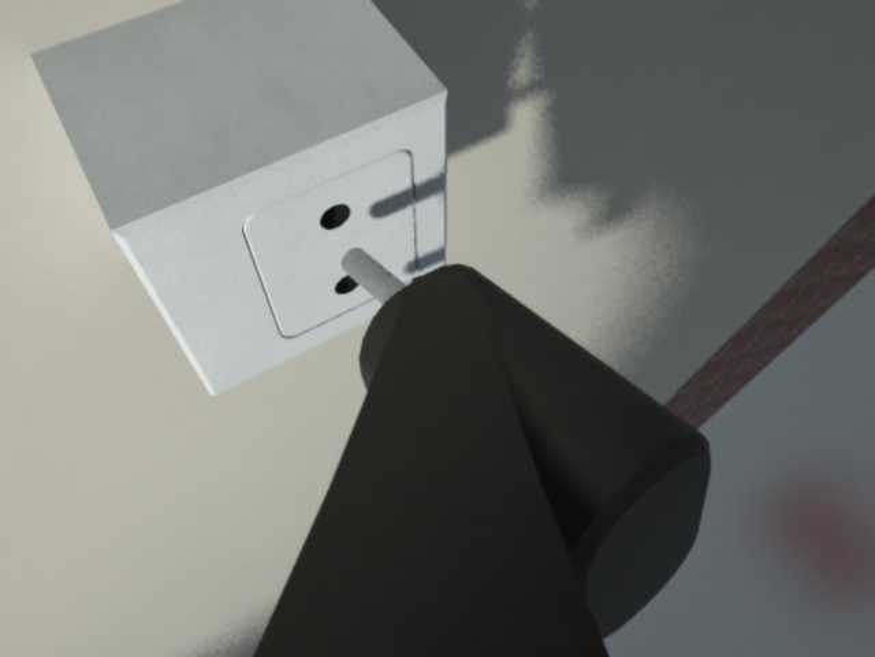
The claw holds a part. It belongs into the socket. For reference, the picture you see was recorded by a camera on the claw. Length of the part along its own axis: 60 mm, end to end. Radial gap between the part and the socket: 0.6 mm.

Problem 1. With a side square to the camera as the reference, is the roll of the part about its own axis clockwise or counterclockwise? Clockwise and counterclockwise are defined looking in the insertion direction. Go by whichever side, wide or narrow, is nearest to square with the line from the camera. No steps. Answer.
Clockwise

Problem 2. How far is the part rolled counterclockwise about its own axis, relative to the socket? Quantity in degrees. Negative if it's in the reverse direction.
0.0

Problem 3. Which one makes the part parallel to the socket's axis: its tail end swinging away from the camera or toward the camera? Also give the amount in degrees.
Away, 13.1°

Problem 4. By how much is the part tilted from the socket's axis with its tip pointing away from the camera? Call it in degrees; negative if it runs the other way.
13.1

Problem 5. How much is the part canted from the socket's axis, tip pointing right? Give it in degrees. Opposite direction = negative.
-11.4

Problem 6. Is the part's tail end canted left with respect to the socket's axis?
No
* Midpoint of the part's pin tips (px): (365, 302)
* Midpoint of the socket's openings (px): (342, 252)
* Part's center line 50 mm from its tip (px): (587, 500)
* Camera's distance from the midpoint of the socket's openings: 12.9 cm
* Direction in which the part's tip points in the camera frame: [-0.60, -0.51, 0.61]
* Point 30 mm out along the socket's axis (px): (430, 389)
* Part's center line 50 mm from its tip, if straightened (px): (537, 571)
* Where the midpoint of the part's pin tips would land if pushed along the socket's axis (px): (336, 256)
